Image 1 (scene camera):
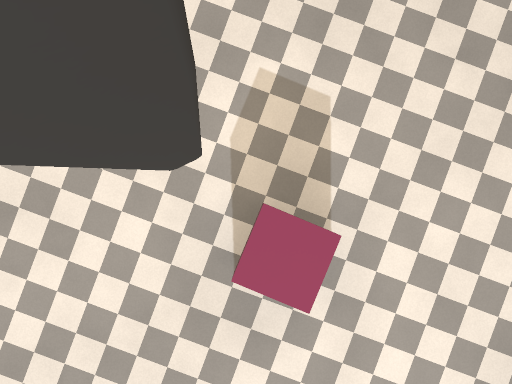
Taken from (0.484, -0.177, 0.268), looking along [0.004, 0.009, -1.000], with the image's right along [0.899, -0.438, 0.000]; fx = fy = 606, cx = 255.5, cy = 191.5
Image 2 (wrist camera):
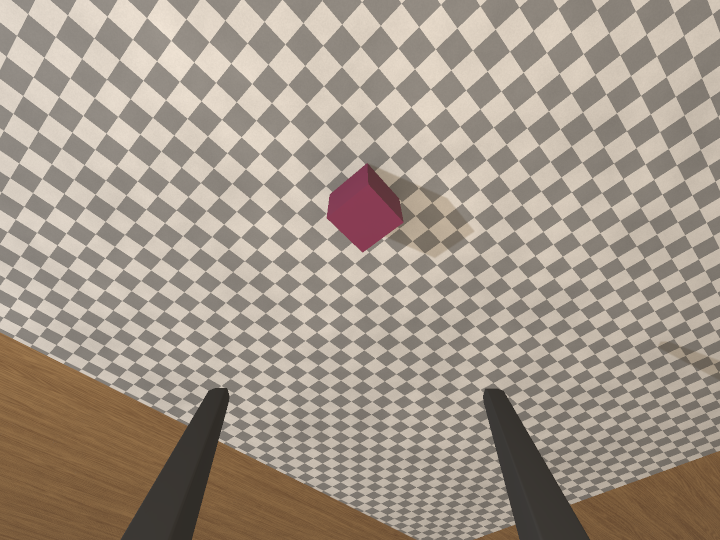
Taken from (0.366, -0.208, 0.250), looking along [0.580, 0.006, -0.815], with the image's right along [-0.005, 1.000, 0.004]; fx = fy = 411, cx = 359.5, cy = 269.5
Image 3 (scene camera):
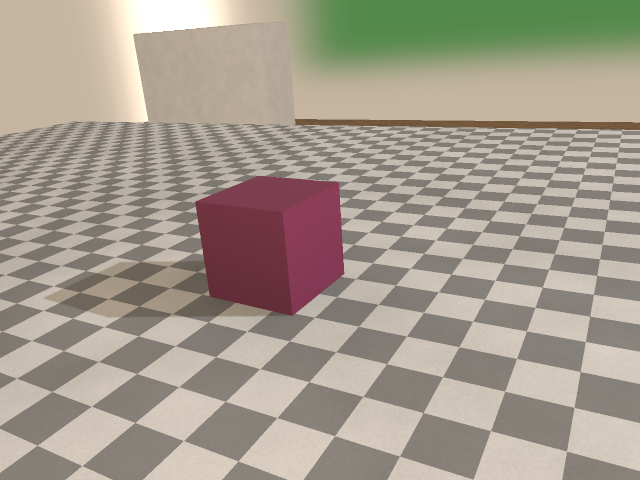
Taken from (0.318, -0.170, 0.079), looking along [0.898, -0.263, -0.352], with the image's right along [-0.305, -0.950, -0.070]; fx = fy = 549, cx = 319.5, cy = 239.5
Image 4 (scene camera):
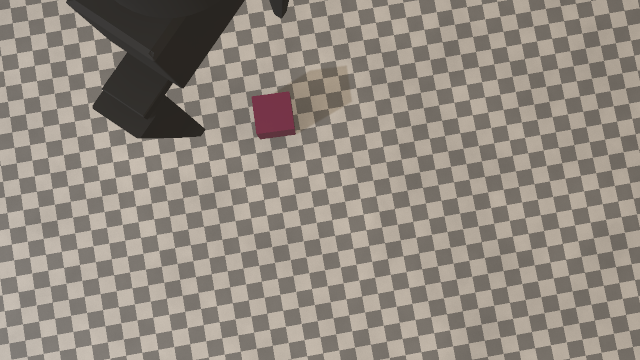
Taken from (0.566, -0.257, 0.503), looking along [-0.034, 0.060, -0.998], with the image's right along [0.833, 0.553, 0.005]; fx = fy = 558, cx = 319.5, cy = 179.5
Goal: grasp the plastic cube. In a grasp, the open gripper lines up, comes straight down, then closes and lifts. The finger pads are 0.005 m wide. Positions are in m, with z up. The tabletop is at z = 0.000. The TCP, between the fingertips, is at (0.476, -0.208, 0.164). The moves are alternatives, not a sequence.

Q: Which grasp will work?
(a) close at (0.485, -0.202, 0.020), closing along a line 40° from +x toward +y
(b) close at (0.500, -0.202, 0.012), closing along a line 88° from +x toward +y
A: (a)
